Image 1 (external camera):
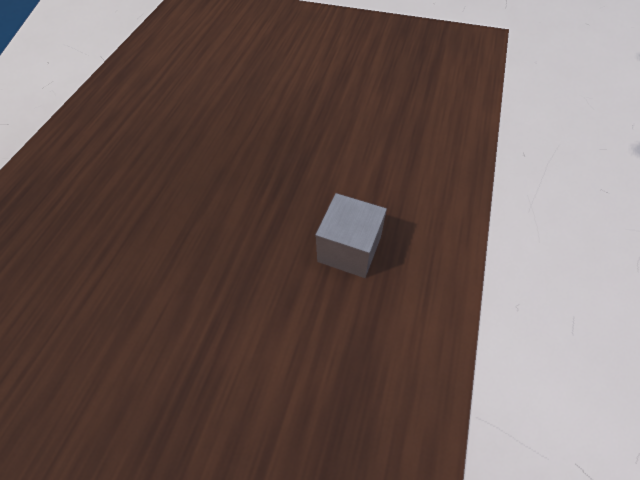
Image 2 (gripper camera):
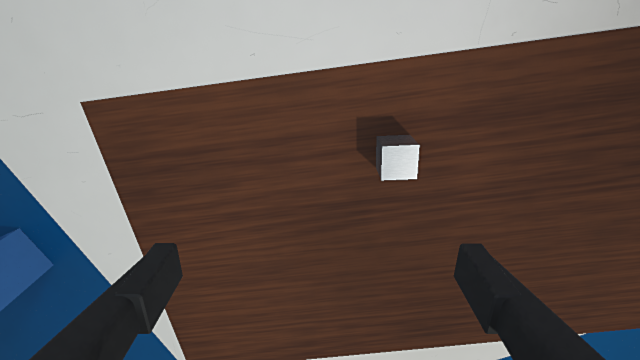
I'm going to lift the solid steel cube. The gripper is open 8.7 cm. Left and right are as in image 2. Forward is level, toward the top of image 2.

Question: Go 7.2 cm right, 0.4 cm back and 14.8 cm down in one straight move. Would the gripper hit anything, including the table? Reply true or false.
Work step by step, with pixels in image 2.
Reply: Path of the gripper's tip: [318, 260] to [418, 139]
Height above the table: 18.4 cm to 3.6 cm
Nothing is in the way.
Answer: false
